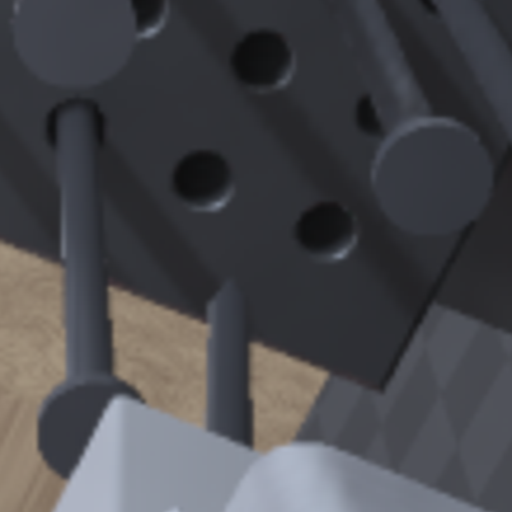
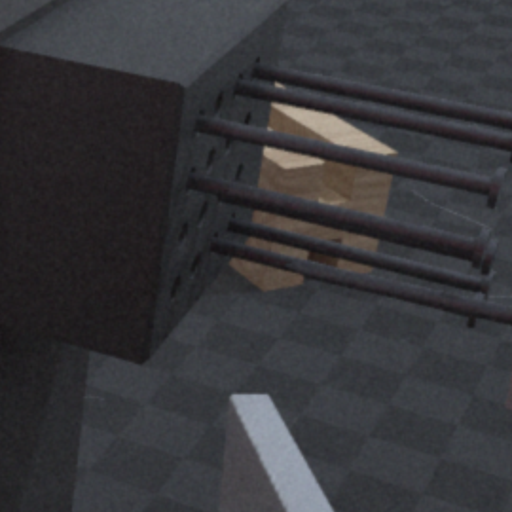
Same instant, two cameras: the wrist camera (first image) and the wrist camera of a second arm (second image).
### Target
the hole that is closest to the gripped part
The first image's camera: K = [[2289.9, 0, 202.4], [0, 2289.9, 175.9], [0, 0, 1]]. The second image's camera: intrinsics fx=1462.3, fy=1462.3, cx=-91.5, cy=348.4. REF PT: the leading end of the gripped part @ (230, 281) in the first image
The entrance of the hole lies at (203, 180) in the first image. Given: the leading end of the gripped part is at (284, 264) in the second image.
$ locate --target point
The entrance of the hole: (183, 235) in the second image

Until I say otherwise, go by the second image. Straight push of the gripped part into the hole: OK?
Not yet. Tilt the gripped part's tail end 5° away from the camera, pivoting on its leading end. Then guide it straight in.
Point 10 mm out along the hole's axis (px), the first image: (216, 247)
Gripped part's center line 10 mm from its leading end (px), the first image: (229, 372)
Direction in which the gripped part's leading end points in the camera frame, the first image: [0.02, -0.40, 0.92]
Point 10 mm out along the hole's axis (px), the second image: (254, 253)
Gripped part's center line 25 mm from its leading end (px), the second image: (479, 309)
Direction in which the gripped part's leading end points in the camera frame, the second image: [-0.84, -0.25, 0.49]
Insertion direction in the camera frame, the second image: [-0.87, -0.27, 0.40]
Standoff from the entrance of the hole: 14.2 mm
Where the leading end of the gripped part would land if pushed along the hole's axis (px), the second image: (182, 238)
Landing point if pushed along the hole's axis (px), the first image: (211, 183)
